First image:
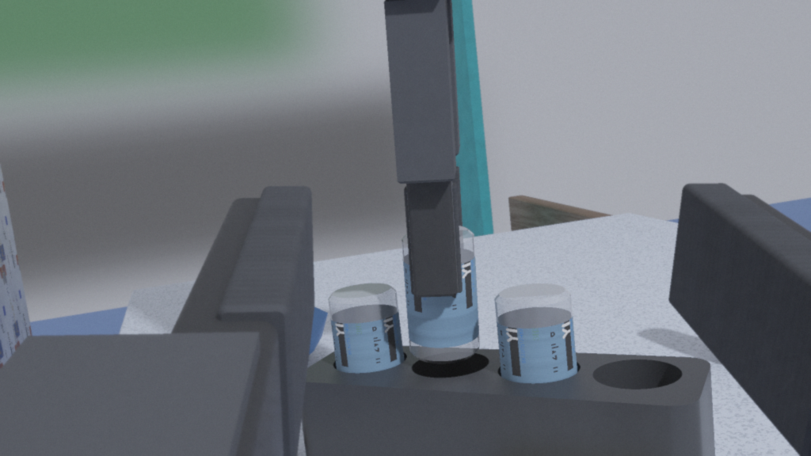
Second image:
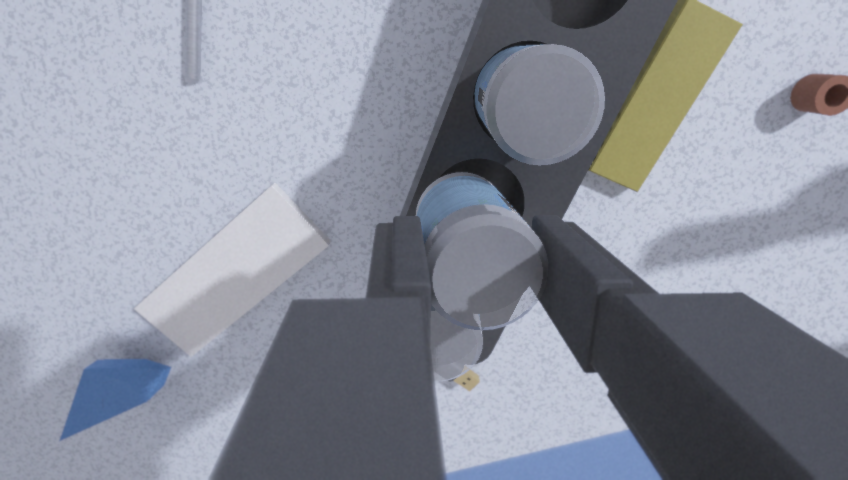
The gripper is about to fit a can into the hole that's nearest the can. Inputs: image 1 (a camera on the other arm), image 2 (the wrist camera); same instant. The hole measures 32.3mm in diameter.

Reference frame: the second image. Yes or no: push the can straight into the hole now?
No. Swing the can's rear end 5 degrees to the left, pivoting on its leading end. Shift the can 6.2 mm to the right. Then push it straight in.
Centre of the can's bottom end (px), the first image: (445, 351)
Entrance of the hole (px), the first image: (450, 364)
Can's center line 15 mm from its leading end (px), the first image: (442, 317)
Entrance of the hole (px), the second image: (476, 205)
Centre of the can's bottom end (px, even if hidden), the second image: (459, 214)
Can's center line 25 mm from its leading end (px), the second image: (470, 239)
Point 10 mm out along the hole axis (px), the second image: (479, 215)
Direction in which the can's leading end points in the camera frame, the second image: [-0.05, -0.33, 0.94]
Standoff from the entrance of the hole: 3.8 mm
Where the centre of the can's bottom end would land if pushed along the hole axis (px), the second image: (459, 211)
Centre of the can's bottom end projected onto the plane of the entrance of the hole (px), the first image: (445, 360)
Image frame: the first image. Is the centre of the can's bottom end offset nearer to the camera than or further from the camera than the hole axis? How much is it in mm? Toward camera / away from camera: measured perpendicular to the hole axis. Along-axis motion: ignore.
6.1 mm further
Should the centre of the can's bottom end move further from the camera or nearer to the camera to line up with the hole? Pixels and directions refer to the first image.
Nearer
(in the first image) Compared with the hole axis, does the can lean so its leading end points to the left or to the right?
Left
